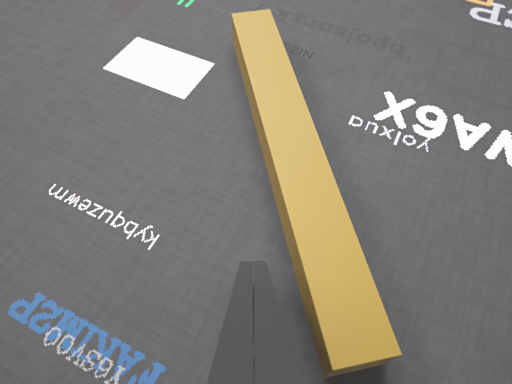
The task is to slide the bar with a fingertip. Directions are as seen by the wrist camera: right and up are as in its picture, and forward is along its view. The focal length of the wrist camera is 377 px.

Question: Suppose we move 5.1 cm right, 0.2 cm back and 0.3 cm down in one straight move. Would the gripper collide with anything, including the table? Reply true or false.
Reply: true
